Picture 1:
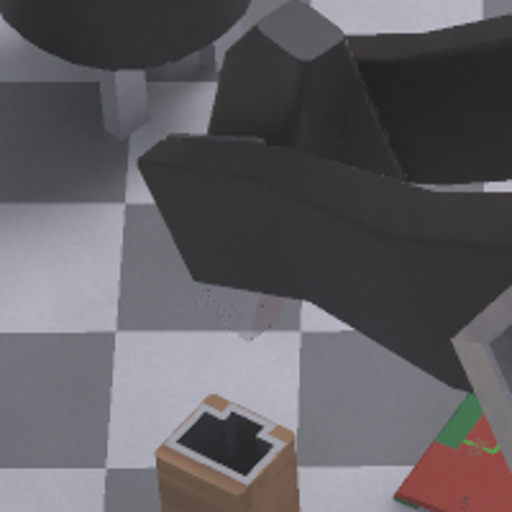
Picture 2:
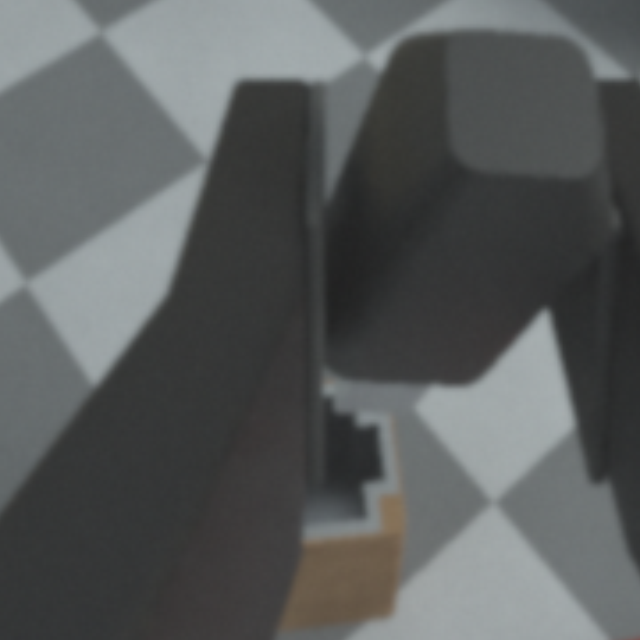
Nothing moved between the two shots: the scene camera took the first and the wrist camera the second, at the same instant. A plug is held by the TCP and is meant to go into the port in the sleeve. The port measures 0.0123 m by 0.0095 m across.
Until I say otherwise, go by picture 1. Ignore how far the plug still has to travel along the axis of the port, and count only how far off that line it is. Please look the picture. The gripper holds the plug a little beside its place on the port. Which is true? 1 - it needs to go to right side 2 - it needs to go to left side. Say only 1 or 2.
2
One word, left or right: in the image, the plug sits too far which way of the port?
right
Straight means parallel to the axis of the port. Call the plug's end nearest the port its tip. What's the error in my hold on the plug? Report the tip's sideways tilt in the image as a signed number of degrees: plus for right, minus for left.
-13°
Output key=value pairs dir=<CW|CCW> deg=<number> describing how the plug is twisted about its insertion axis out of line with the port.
dir=CW deg=6
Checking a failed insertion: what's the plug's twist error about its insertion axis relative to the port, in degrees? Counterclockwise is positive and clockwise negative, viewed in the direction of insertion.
-6°
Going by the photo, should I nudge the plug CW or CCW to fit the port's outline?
Nudge it 6° CCW.
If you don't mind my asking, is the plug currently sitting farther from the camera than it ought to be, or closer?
farther
